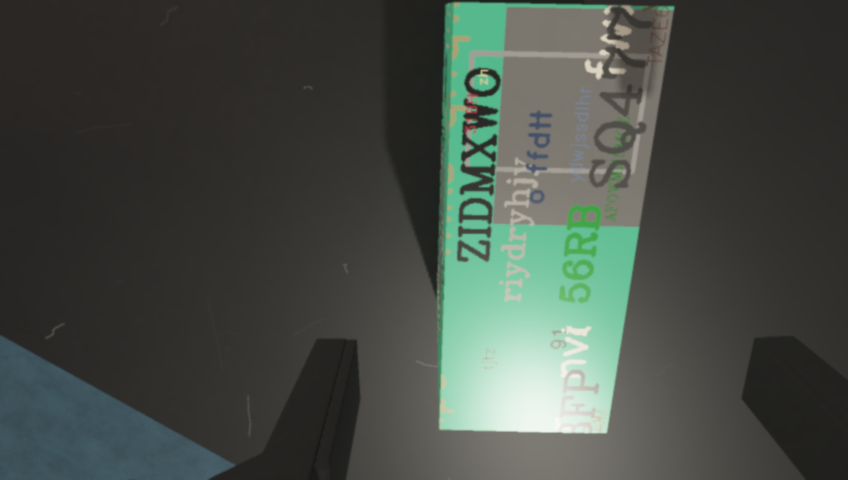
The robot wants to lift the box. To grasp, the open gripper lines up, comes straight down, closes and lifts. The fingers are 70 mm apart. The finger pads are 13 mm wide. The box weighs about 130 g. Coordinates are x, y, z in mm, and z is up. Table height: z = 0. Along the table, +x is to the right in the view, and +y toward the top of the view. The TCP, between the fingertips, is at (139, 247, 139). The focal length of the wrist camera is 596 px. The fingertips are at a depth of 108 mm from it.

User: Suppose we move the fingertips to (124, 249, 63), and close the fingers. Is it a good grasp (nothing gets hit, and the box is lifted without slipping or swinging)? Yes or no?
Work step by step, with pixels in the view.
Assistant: Open fingertips: (335, 218) and (569, 217)
Their height above the table: 63 mm
Way in: a finger hits the box at (590, 222).
Answer: No

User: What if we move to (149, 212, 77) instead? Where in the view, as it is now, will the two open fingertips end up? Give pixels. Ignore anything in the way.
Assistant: (417, 353) and (652, 352)

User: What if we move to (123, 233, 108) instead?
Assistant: (305, 345) and (599, 344)

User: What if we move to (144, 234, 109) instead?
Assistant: (396, 347) and (693, 345)

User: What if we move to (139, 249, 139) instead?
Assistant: (358, 360) and (748, 359)

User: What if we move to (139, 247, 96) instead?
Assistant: (378, 271) and (660, 269)
